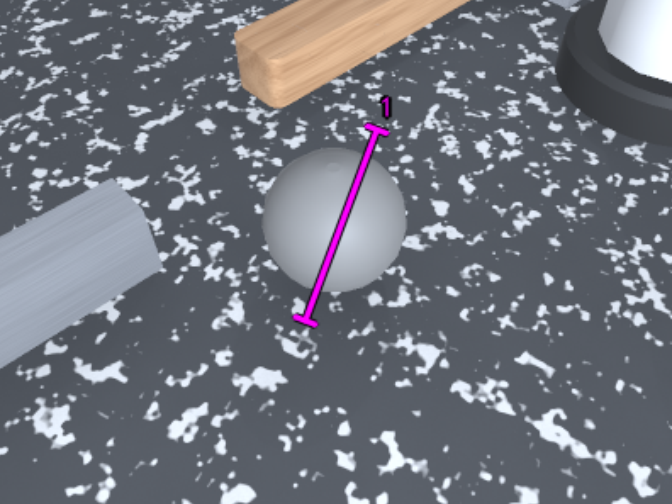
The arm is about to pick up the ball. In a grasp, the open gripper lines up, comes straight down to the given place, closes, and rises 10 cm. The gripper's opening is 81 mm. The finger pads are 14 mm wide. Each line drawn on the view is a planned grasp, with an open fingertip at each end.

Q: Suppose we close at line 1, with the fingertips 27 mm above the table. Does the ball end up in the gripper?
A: Yes
